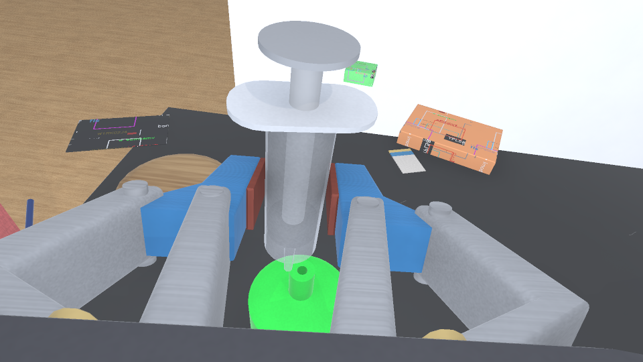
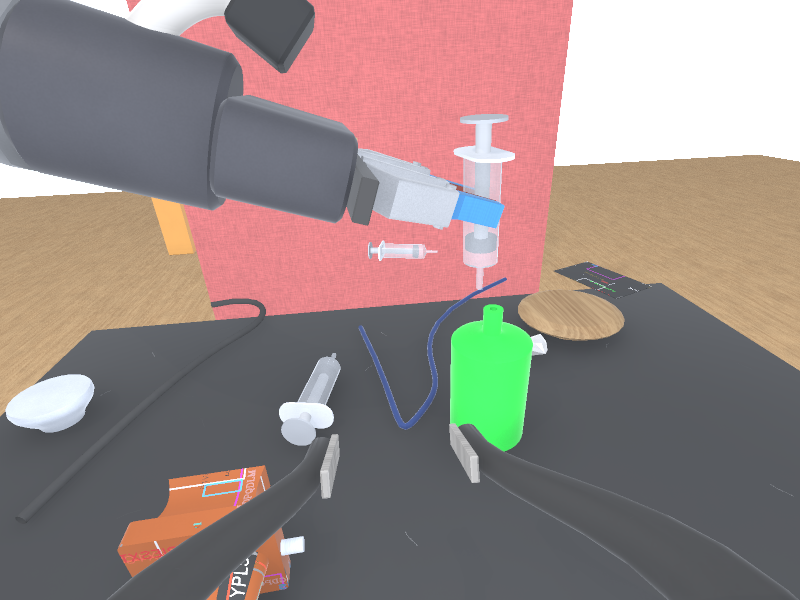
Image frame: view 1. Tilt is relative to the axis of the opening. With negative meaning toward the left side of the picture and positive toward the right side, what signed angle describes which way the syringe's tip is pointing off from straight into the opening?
-2°

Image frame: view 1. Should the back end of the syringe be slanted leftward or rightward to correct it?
It should be slanted leftward.

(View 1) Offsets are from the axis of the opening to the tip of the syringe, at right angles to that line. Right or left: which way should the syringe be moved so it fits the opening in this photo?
right

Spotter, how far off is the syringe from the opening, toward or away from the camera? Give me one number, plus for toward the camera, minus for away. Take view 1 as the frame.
+6.4 mm

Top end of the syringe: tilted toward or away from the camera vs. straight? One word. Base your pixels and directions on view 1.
toward

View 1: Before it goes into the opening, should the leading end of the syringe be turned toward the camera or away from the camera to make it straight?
toward

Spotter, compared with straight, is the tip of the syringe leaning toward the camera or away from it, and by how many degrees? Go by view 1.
Away from the camera, 2°
